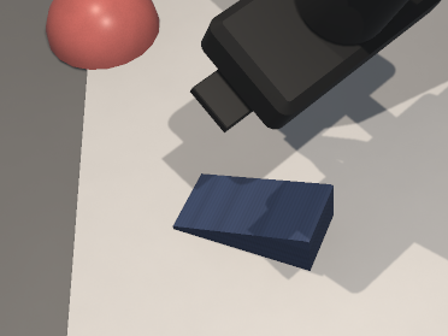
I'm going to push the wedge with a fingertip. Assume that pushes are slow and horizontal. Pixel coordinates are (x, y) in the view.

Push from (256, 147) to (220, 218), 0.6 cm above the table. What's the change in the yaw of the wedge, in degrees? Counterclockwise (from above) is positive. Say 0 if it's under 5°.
44

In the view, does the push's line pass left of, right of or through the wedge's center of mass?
Left of it

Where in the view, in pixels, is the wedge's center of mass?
(271, 217)

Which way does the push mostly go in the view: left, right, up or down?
down
